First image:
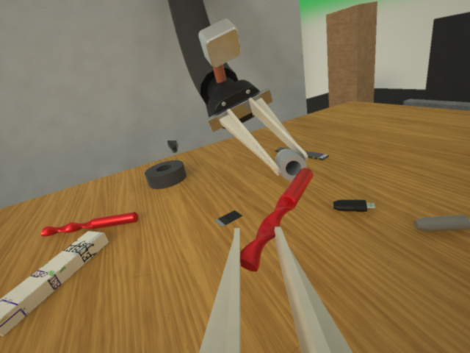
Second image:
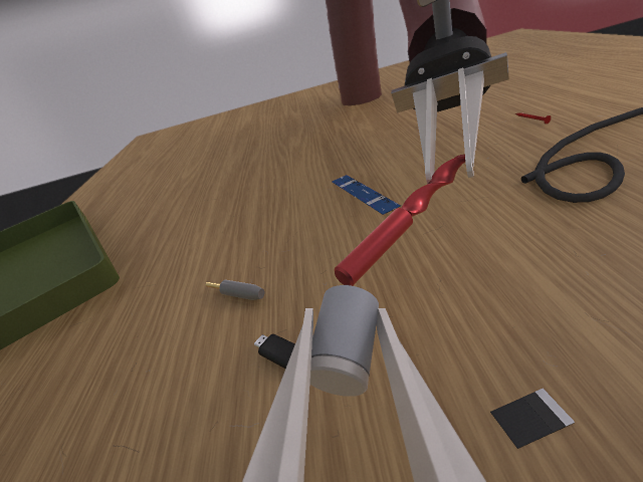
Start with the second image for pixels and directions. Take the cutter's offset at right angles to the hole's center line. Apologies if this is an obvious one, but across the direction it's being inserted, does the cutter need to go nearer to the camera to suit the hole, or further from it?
nearer
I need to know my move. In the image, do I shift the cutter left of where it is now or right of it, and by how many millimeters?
Right of it, 6.1 mm
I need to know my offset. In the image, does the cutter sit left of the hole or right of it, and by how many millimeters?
Left of it, 6.1 mm
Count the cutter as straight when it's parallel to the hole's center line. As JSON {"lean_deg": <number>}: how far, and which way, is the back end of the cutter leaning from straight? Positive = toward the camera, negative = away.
{"lean_deg": 6}
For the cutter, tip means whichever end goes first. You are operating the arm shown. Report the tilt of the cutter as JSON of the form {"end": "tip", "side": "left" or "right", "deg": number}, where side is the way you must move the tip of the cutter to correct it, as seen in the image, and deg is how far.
{"end": "tip", "side": "right", "deg": 29}
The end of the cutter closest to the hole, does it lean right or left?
It leans left.
